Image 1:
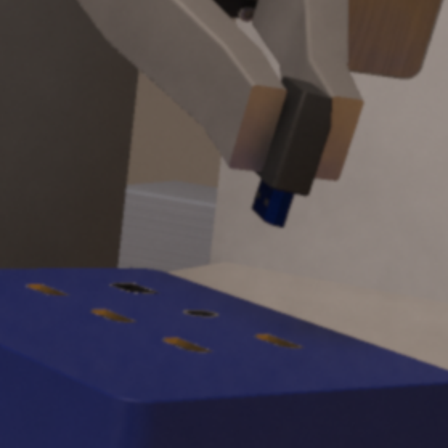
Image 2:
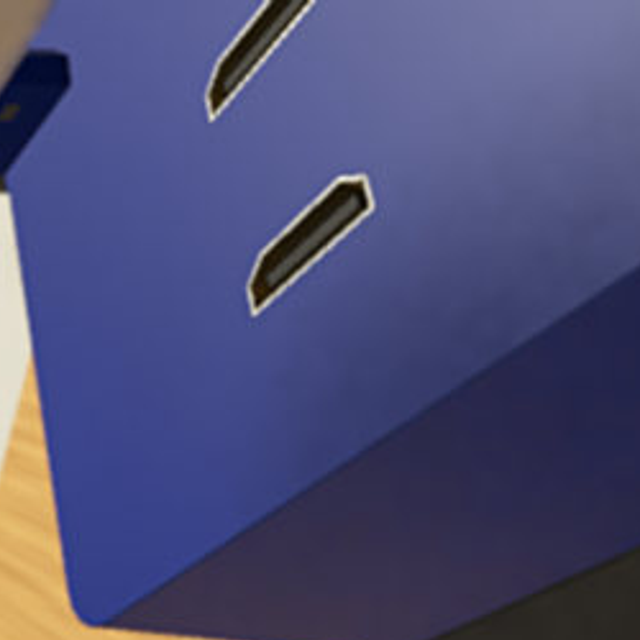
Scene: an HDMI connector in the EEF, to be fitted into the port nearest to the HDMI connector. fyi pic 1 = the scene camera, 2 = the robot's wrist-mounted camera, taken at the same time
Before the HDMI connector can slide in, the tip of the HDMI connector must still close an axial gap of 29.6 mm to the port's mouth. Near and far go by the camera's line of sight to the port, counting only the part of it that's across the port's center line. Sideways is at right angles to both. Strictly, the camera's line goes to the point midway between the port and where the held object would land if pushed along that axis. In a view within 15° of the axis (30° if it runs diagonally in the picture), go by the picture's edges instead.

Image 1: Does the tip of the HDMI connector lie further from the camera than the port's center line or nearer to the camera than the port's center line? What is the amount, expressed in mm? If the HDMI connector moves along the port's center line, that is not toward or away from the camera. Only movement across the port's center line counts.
4.8 mm nearer
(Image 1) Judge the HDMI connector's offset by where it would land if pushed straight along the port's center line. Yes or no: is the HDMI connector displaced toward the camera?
Yes
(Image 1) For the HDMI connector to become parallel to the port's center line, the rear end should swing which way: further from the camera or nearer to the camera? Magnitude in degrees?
5.2° further
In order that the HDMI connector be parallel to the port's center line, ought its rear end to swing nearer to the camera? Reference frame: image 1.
no
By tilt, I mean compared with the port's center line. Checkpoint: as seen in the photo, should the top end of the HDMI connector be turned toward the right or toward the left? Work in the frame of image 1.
left
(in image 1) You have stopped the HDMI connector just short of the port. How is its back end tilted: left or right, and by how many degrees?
Right, 11.3°
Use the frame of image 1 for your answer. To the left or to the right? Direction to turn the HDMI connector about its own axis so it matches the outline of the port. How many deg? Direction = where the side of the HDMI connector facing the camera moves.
15.5° right
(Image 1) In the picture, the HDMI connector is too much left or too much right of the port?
Too much left
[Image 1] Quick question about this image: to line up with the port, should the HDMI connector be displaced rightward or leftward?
It should be displaced rightward.
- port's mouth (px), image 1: (276, 341)
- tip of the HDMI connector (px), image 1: (265, 217)
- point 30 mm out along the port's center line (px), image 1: (290, 215)
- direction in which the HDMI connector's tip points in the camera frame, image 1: [-0.31, 0.94, 0.12]
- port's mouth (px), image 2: (304, 241)
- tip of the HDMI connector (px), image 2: (35, 108)
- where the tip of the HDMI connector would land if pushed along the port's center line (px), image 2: (286, 183)
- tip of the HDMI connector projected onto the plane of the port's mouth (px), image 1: (251, 342)
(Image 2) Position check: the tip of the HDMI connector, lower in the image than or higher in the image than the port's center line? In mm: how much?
4.3 mm higher
